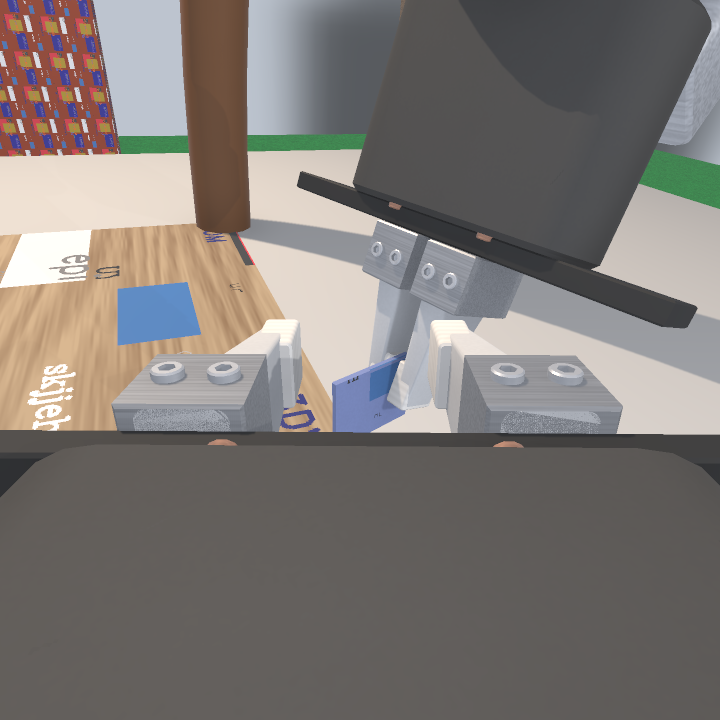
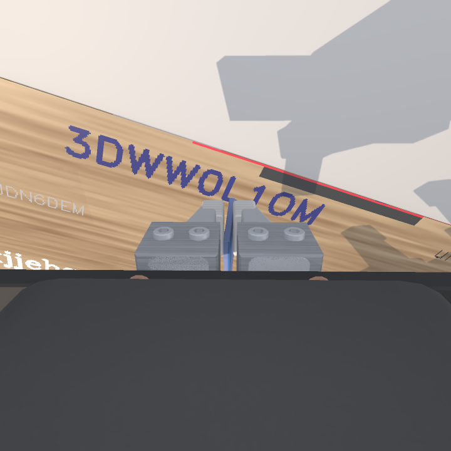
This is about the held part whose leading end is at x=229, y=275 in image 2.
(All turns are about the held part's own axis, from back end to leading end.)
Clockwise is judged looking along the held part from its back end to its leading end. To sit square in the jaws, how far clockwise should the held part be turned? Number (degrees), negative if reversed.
-5

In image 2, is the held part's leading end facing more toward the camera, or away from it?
Away

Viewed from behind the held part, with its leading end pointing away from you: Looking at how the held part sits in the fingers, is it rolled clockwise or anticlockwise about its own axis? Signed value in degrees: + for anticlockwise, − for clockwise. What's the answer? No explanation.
-5
